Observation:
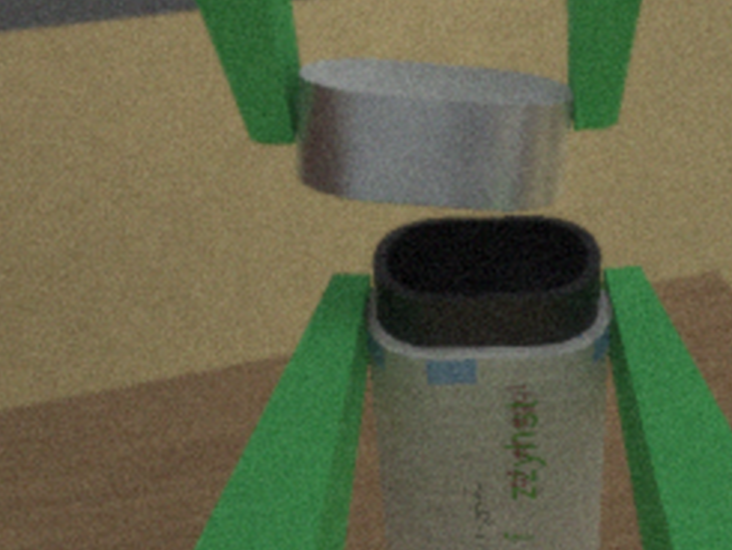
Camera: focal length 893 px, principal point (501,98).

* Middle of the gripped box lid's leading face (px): (430,178)
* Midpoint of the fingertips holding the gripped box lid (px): (436,123)
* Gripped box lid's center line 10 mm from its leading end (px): (435,113)
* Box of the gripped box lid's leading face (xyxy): [294, 149, 562, 211]
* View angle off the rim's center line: 54.9°
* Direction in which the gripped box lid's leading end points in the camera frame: [-0.09, 0.97, 0.21]
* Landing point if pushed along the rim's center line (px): (434,262)
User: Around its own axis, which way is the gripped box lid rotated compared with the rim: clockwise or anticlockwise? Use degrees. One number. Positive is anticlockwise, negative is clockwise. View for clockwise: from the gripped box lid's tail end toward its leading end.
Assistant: 0.0
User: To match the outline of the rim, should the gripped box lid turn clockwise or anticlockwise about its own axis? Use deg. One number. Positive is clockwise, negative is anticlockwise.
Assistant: 0.0
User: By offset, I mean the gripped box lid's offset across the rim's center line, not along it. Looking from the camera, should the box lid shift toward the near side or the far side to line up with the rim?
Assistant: Far side
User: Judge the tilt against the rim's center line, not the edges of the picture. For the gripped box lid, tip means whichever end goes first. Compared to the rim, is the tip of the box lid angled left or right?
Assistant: Left.
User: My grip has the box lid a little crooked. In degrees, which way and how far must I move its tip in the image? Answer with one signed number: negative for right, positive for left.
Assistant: -6.8°
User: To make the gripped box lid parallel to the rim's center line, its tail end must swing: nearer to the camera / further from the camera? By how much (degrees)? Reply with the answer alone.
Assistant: Nearer, 12.6°
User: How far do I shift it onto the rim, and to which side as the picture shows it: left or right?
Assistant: 8.2 mm to the right
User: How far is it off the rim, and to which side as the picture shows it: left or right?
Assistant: 8.2 mm to the left
